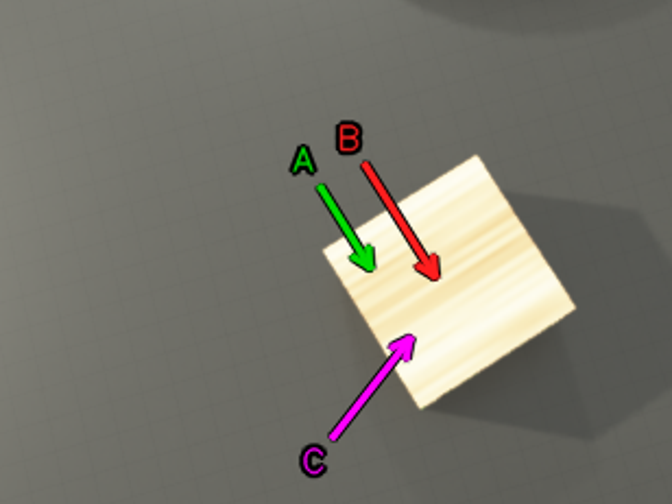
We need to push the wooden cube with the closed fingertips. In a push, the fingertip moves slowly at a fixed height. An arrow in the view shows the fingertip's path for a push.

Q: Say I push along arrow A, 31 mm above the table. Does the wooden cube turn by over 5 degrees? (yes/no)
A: yes

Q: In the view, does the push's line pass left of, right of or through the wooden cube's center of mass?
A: Left of it

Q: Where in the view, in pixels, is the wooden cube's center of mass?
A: (447, 287)

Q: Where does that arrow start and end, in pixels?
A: From (320, 187) to (370, 267)
